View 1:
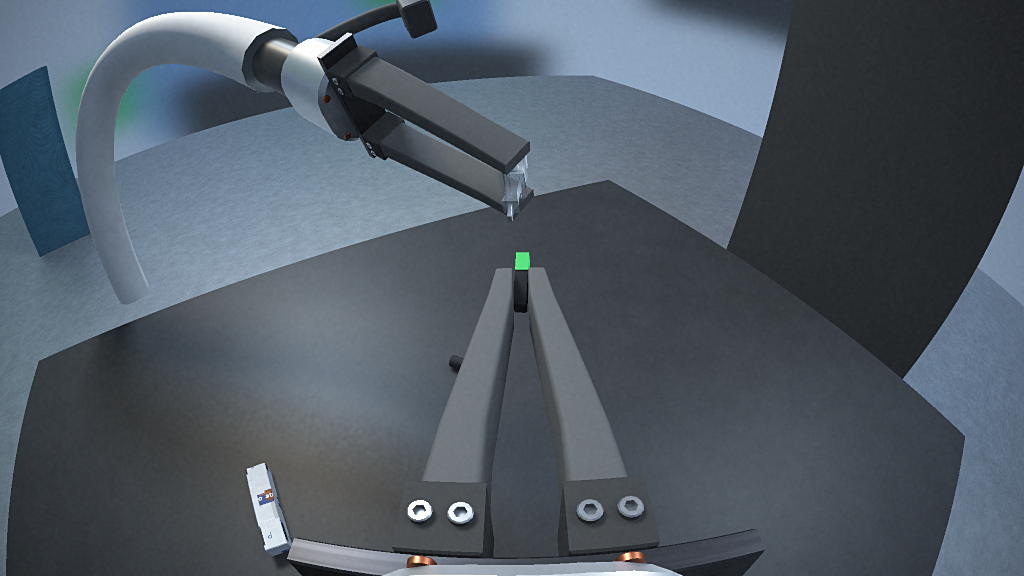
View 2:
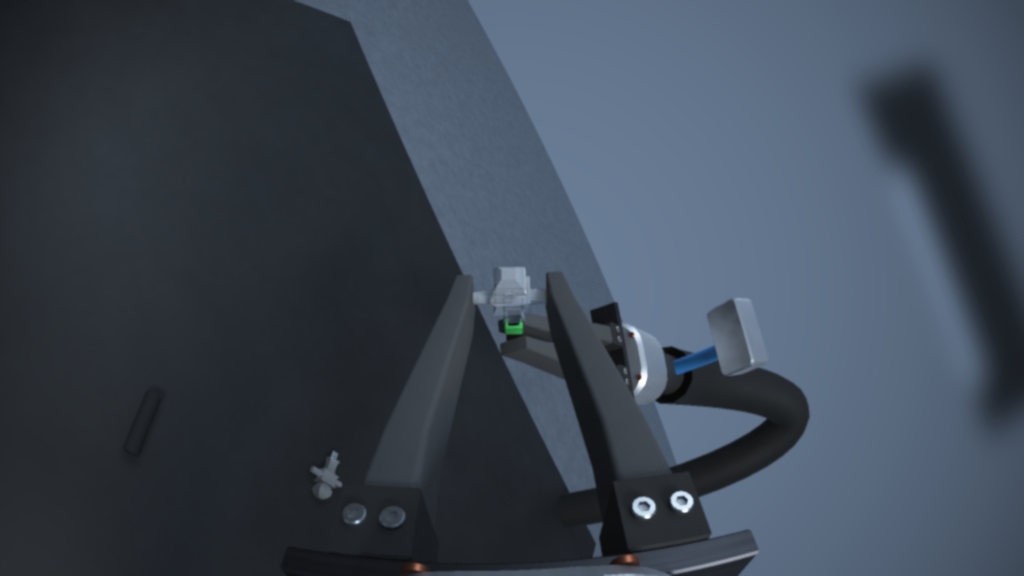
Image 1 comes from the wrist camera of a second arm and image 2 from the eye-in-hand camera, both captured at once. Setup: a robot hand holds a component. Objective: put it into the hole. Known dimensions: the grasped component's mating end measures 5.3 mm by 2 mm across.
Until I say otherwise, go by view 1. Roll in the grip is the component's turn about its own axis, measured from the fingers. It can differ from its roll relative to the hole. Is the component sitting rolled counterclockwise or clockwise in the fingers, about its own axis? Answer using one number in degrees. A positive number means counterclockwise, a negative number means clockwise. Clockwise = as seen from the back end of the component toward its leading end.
-2
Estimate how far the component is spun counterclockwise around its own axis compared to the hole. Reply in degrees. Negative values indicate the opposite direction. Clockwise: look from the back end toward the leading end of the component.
-1
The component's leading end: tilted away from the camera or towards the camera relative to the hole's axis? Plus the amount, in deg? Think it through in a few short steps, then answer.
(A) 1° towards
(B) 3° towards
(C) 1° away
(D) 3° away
Leading end at (509, 219)
30 mm back along its center line: (514, 169)
If it were straight, that would be at (513, 167)
The difference has a component of 1.8 px away from the camera
At about 1.26 px/mm, that's 1.8 / 1.26 = 1.4 mm
Its back end leans asin(1.4 / 30) = 3° that way, so its leading end points towards the camera
Answer: B
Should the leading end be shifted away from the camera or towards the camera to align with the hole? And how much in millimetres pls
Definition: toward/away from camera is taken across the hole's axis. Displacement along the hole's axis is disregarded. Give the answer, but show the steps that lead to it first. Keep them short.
View 1: leading end at (509, 219), hole at (523, 257)
View 2: leading end at (514, 321), hole at (513, 323)
Let g be the gap along the axis, d the offset away from view 1's camera, and s the offset to the right in view 1
s ≈ -7.0 mm
In view 1 it looks 16.6 mm out along the axis: 0.89 g - 0.45 d - 0.01 s = 16.6
In view 2 it looks 0.5 mm across the axis (right is positive): -0.99 d - 0.13 s = 0.5
Solving: g = 18.8 mm, d = 0.4 mm
Answer: Towards, 0.4 mm
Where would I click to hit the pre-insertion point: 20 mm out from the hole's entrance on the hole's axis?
(525, 217)
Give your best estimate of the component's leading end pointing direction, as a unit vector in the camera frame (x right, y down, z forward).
[-0.07, 0.91, -0.41]
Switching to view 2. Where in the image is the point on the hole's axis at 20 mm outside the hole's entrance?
(513, 306)
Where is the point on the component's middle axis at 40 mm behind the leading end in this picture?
(508, 278)
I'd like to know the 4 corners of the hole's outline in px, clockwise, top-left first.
(508, 321), (519, 321), (519, 325), (508, 325)
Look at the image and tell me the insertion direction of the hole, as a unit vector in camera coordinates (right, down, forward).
[0.01, 0.46, 0.89]
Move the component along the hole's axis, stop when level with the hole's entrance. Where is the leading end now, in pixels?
(515, 336)
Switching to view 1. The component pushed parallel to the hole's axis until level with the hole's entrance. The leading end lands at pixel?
(506, 256)
